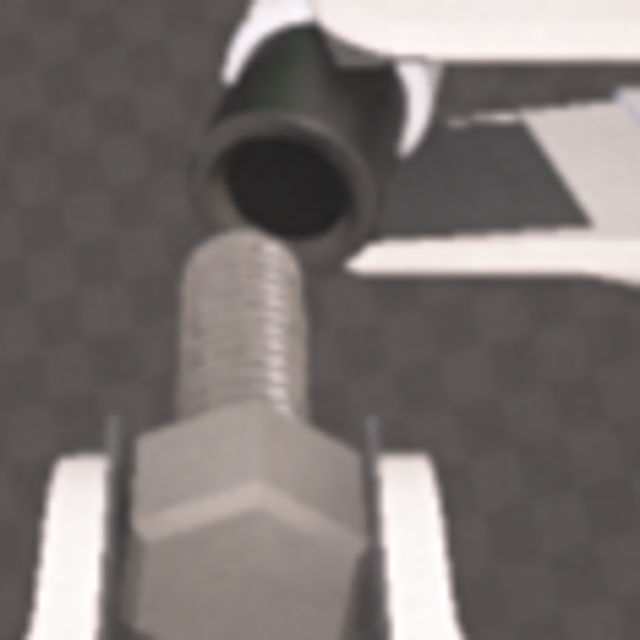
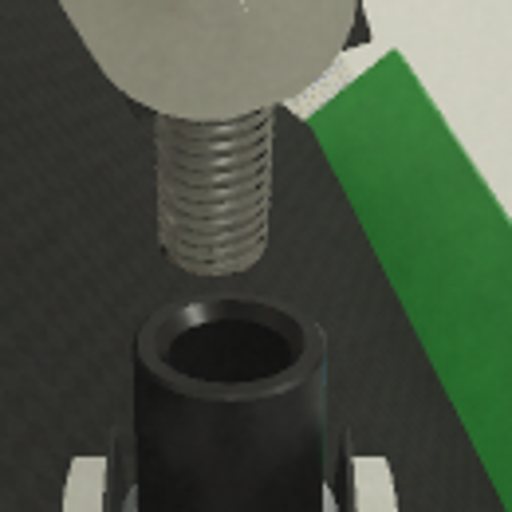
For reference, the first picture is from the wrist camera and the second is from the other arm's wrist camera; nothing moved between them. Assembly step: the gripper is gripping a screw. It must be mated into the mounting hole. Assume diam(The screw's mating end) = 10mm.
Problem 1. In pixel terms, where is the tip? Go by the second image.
[212, 240]
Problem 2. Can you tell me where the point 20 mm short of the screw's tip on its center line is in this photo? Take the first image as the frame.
[243, 461]
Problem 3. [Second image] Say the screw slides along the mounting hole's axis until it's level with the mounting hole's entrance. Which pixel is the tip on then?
[213, 333]
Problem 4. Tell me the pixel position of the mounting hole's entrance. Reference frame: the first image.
[281, 199]
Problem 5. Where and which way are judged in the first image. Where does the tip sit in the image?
[242, 276]
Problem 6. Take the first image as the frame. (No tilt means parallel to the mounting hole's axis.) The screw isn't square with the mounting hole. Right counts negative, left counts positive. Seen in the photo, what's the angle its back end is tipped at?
-15°
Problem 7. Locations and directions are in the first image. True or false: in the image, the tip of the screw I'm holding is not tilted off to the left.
False
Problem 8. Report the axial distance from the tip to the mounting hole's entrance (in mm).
9.4
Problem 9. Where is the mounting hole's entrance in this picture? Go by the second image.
[229, 338]
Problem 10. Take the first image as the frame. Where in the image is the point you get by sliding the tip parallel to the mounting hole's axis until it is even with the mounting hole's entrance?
[269, 210]
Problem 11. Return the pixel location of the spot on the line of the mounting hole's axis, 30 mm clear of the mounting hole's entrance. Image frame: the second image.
[229, 21]
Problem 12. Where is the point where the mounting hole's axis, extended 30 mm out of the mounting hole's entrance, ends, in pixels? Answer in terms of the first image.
[179, 447]
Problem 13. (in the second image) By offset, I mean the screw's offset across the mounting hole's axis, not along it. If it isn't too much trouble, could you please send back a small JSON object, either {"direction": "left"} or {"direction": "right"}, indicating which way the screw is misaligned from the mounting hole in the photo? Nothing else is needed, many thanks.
{"direction": "left"}
